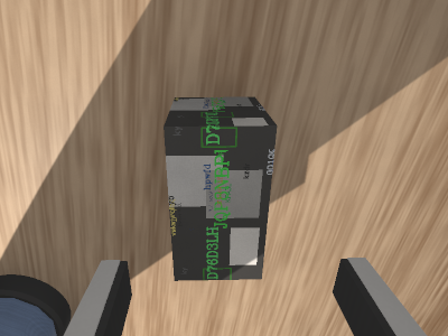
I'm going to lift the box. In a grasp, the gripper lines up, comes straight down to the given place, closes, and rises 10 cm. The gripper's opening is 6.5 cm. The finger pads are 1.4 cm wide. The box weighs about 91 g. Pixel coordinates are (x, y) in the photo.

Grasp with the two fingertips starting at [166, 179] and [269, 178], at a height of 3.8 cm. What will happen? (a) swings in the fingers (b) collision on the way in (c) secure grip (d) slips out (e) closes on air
c
